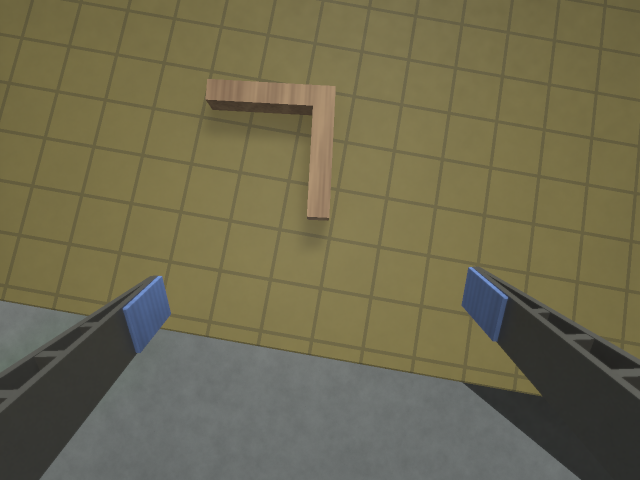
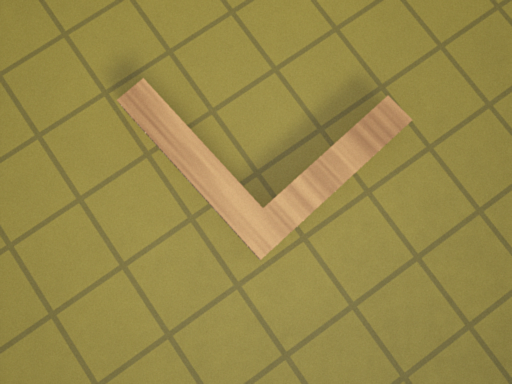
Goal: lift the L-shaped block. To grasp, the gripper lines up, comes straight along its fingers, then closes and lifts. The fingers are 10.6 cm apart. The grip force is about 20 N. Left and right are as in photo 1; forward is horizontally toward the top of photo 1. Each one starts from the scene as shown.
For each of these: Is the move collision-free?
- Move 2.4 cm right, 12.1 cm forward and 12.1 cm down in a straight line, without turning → Yes.
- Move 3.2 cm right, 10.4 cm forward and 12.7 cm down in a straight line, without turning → Yes.
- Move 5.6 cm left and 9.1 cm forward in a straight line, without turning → Yes.
